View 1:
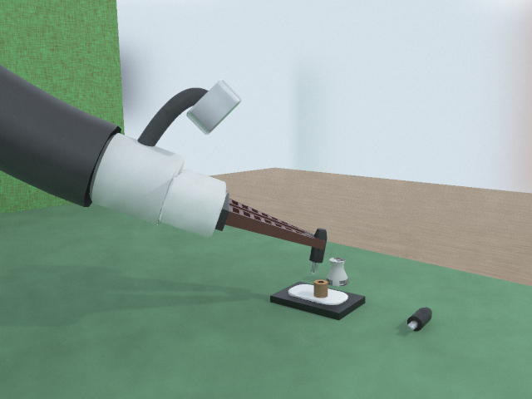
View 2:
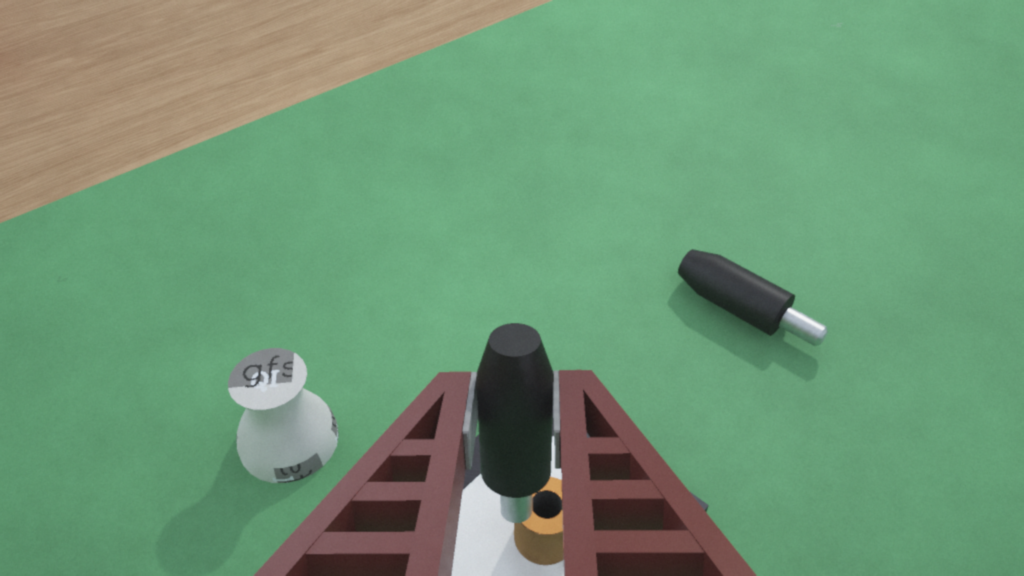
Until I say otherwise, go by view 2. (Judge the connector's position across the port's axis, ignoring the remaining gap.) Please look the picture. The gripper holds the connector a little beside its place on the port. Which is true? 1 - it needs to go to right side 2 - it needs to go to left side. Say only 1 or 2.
1
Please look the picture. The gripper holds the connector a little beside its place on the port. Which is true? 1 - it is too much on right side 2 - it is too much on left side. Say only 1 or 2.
2
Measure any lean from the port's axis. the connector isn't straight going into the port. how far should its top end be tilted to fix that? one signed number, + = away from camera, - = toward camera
-10°
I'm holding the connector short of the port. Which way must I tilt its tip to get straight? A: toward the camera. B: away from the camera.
B
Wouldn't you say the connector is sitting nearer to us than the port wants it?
Yes
